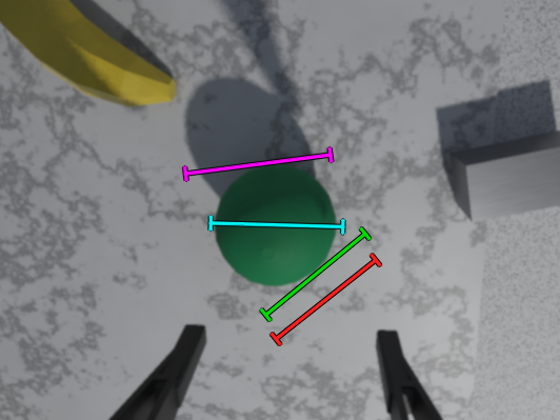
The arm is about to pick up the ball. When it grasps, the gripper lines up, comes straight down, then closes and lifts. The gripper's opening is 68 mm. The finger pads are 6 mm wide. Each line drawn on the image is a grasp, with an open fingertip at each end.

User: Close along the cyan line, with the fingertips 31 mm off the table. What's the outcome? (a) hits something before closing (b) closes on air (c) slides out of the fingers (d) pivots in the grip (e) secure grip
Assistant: e
